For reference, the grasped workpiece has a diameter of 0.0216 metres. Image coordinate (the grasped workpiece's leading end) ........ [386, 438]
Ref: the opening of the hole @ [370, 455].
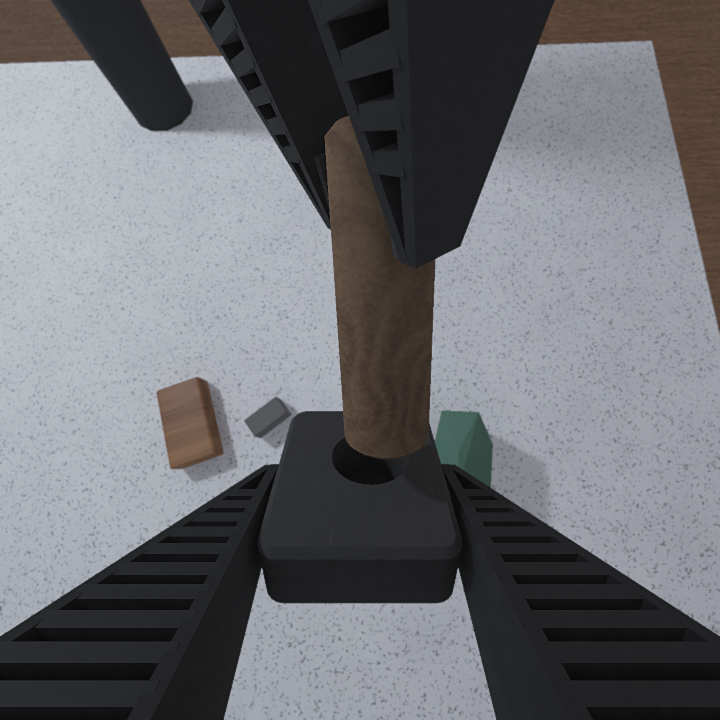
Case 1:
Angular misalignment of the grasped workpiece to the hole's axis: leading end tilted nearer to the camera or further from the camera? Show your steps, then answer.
If it were straight, the grasped workpiece would be seen about 50° from end-on
It's seen about 55° from end-on
Its back end leans 55 - 50 = 5° further from the camera, so its leading end points nearer to the camera
So: nearer

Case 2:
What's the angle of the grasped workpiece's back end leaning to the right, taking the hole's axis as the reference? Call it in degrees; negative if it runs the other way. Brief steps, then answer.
Leading end at [386, 438]
50 mm back along its center line: [383, 235]
If it were straight, that would be at [394, 237]
The difference has a component of 11.4 px to the left
At about 4.97 px/mm, that's 11.4 / 4.97 = 2.3 mm
Its back end leans asin(2.3 / 50) = 3° that way, so its leading end points to the right
So: -3

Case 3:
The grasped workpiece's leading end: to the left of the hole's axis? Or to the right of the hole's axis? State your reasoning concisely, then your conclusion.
Leading end at [386, 438], hole at [370, 455]
Gap along the axis ≈ 12.6 mm
Pushed straight in, it lands at [384, 473]
Its miss has a component of 15.1 px to the right
Scale that way ≈ 3.5 px/mm
Offset = 15.1 / 3.5 = 4.3 mm
So: right

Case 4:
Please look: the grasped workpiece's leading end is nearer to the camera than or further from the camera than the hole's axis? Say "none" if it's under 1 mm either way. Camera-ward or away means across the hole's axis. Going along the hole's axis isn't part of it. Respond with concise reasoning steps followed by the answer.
Leading end at [386, 438], hole at [370, 455]
Gap along the axis ≈ 12.6 mm
Pushed straight in, it lands at [384, 473]
Its miss has a component of 17.9 px nearer to the camera
Scale that way ≈ 2.51 px/mm
Offset = 17.9 / 2.51 = 7.1 mm
So: nearer

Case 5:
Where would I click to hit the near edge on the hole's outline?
[368, 484]

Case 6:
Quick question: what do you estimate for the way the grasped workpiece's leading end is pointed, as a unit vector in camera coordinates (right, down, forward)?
[0.04, 0.92, 0.38]

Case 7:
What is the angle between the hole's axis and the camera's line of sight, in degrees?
48°

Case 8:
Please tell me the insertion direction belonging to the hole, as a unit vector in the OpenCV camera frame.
[0.00, 0.89, 0.46]
